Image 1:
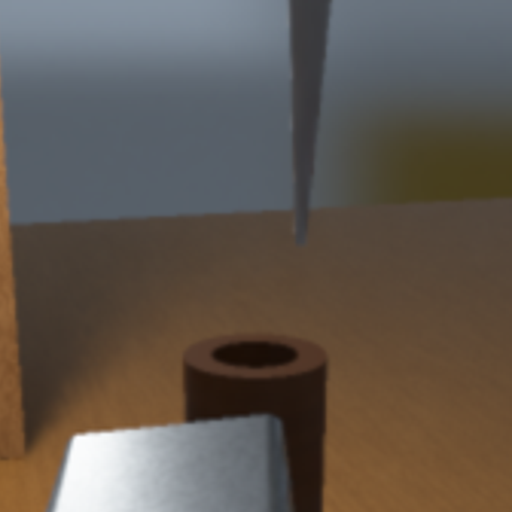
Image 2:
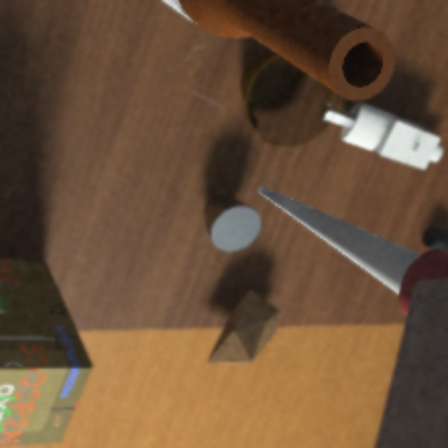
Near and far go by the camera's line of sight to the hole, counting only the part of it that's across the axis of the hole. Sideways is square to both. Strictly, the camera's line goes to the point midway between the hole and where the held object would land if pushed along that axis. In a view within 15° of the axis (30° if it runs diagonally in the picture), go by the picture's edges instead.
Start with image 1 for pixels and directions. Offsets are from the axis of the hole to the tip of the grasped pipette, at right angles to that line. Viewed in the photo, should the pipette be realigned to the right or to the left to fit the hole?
Left
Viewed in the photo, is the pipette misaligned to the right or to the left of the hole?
Right
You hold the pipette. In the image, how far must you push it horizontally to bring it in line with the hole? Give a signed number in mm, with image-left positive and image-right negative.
+5.4 mm
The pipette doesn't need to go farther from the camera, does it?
No, it doesn't.
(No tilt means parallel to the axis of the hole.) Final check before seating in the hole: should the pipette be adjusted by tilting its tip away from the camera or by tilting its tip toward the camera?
It should be adjusted by tilting its tip 9.0° toward the camera.
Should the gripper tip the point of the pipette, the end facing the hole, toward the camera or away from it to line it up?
Toward the camera
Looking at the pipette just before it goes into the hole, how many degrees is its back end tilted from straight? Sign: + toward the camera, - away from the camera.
+9.0°
